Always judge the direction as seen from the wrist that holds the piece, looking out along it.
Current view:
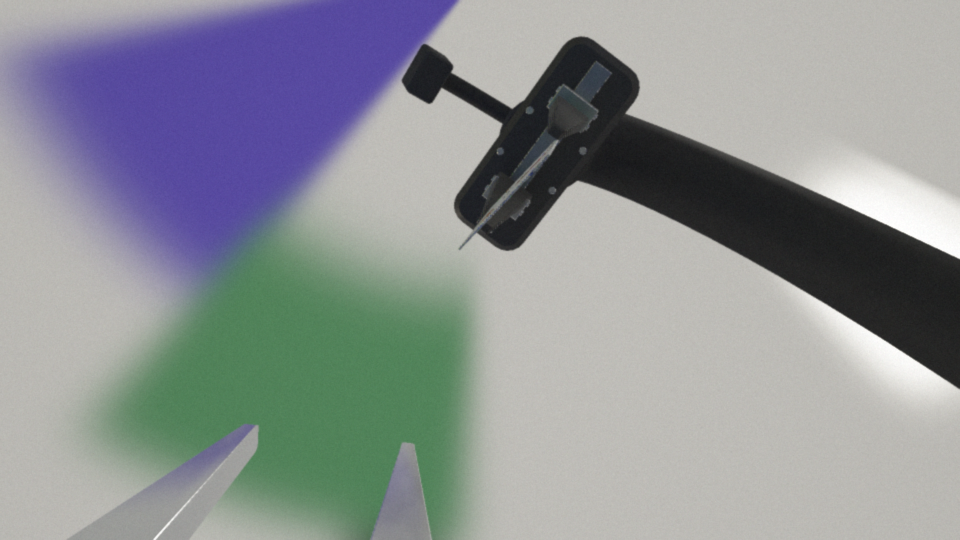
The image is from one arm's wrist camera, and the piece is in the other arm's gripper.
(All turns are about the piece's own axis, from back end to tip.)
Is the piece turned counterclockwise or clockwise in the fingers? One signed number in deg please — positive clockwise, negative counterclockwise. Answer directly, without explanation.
-7

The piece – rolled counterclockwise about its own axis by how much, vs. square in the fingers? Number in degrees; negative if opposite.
7
